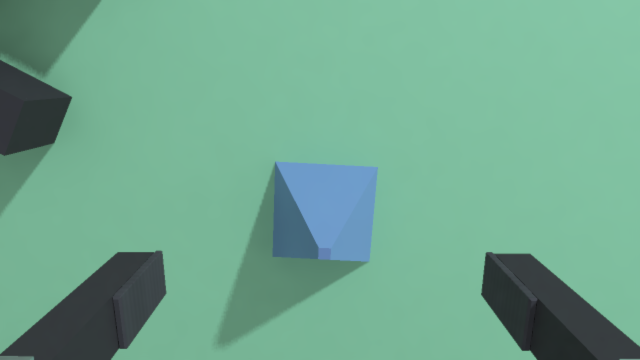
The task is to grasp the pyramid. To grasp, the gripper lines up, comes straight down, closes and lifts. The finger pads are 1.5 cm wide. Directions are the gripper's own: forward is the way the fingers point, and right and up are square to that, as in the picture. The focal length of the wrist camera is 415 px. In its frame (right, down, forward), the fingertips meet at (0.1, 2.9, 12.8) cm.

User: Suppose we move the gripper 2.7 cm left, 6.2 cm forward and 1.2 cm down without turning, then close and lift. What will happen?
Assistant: It's held firmly, and lifts cleanly.

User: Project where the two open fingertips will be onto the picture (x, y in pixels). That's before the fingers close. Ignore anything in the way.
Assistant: (157, 233) and (370, 234)

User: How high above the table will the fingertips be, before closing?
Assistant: 2.9 cm

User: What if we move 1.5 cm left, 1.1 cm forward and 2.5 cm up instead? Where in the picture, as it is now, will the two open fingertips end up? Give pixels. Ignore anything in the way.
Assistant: (124, 184) and (430, 186)

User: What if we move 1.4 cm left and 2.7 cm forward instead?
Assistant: (153, 238) and (417, 239)

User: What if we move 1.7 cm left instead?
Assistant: (108, 271) and (426, 273)
